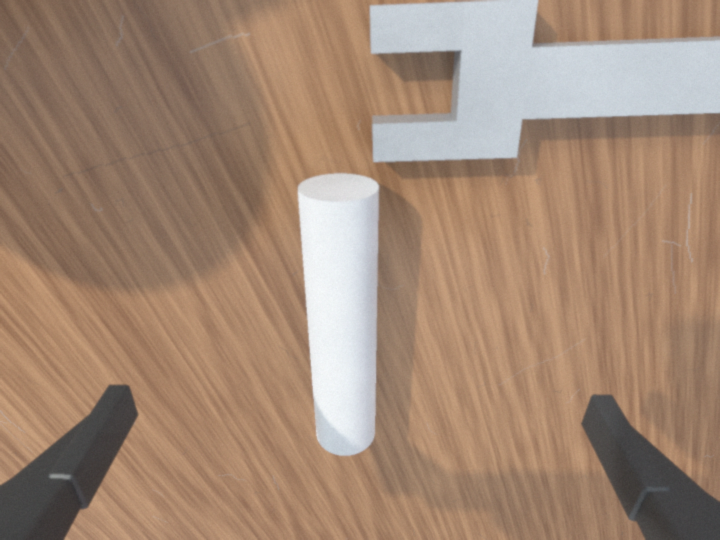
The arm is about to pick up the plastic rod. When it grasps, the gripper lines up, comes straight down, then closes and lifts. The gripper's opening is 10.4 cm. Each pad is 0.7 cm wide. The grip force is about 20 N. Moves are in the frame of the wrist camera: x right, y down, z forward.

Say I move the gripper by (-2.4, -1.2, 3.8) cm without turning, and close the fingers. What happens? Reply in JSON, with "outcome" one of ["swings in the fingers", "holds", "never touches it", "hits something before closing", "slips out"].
{"outcome": "holds"}
